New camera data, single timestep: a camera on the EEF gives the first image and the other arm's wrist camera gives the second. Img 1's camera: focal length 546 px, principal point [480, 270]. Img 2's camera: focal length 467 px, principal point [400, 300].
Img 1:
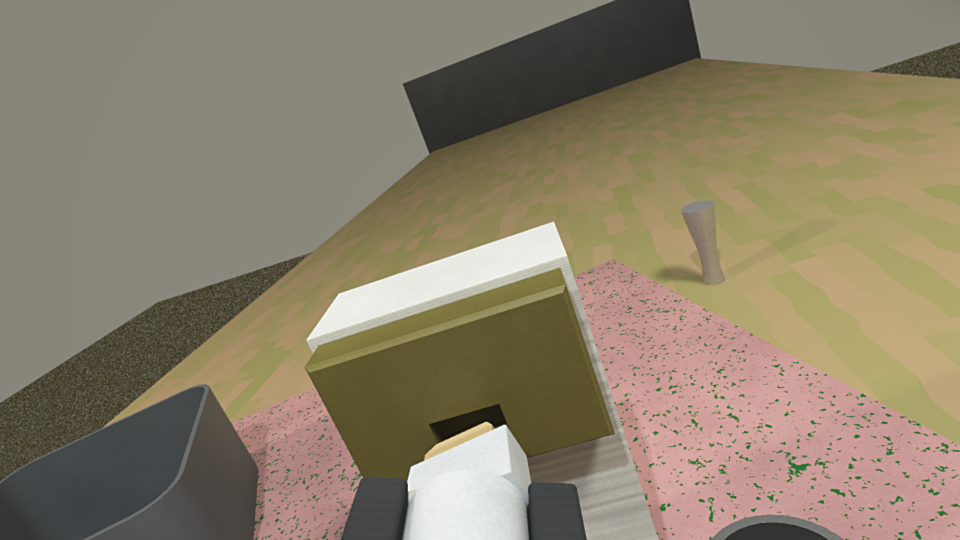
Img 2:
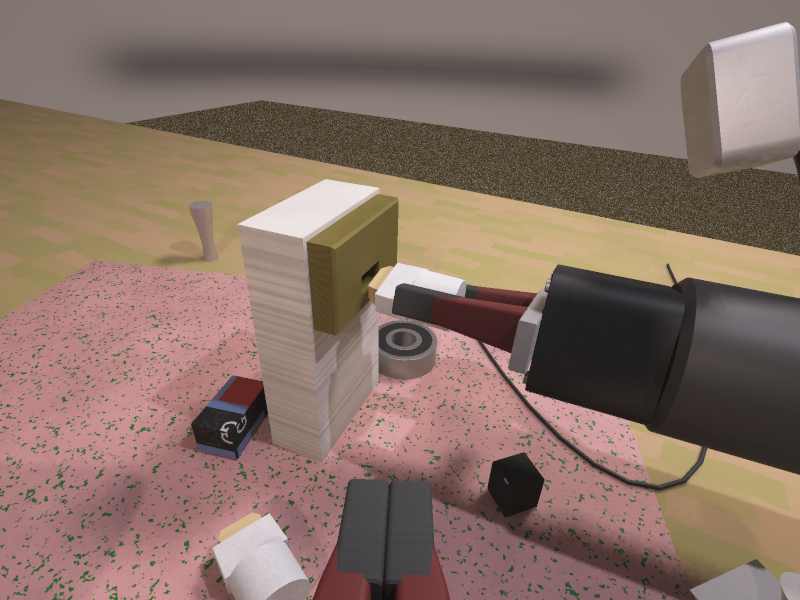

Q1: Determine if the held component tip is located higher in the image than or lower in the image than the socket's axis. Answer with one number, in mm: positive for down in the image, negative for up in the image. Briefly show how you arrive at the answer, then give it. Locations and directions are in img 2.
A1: Tip at [374, 283], socket at [370, 277]
Gap along the axis ≈ 2.7 mm
Pushed straight in, it lands at [369, 281]
Its miss has a component of 4.2 px down in the image
Scale that way ≈ 2.19 px/mm
Offset = 4.2 / 2.19 = 1.9 mm
=> 1.9
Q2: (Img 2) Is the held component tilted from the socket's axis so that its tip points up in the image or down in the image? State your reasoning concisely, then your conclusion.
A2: Tip at [374, 283]
10 mm back along its center line: [395, 288]
If it were straight, that would be at [395, 287]
The difference has a component of 0.8 px down in the image
At about 2.23 px/mm, that's 0.8 / 2.23 = 0.4 mm
Its tail end leans asin(0.4 / 10) = 2° that way, so its tip points up in the image
=> Up
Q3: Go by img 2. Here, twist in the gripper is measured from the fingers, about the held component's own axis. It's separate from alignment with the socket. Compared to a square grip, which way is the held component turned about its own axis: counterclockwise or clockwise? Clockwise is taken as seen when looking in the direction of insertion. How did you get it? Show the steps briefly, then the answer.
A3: Across its tip, its midline runs from [374, 276] to [375, 289]
Square in the fingers, that would run from [376, 275] to [373, 290]
So it's rolled about 30° counterclockwise
=> Counterclockwise
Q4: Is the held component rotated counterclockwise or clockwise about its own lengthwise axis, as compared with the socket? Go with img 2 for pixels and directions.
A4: Counterclockwise
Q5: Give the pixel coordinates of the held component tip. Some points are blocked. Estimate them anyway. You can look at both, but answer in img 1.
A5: [469, 444]
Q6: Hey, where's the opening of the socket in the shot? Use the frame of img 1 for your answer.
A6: [470, 430]
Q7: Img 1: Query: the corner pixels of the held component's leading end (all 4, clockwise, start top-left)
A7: [436, 444], [486, 421], [501, 443], [452, 465]
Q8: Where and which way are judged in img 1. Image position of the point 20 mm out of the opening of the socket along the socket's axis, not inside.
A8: [466, 491]
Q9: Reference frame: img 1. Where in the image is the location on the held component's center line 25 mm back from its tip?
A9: [465, 532]
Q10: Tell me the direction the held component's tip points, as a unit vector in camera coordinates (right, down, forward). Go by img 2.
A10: [-0.92, -0.26, 0.29]
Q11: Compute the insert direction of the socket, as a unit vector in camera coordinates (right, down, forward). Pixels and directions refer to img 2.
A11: [-0.92, -0.23, 0.32]
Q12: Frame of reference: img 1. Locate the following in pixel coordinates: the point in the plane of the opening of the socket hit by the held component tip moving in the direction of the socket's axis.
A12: [469, 436]
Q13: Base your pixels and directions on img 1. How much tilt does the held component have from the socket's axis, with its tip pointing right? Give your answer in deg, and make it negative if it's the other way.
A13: -1
